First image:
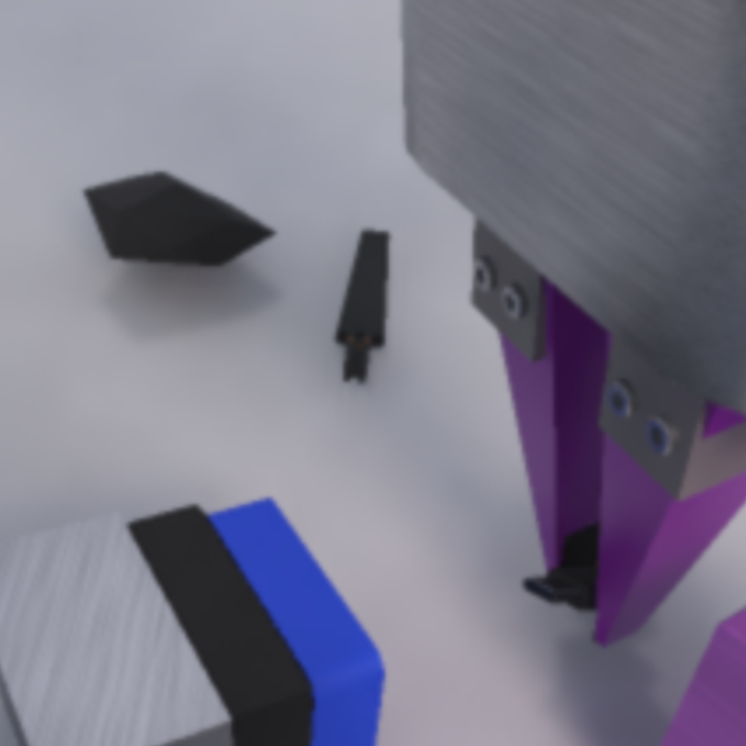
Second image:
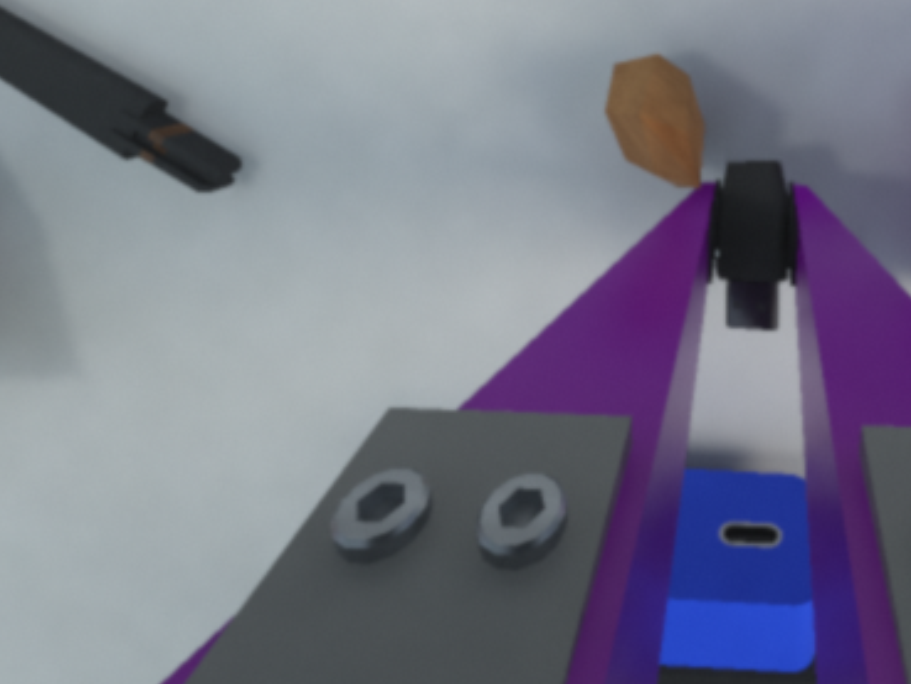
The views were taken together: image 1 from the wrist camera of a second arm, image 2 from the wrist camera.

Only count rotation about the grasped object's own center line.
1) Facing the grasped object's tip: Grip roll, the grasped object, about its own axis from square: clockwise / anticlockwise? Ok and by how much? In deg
19.8 deg anticlockwise
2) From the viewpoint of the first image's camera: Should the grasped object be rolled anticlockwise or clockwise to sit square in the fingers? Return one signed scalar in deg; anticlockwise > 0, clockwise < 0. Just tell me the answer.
-19.8
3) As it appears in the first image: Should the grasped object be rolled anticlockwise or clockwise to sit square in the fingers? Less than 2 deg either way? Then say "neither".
Clockwise
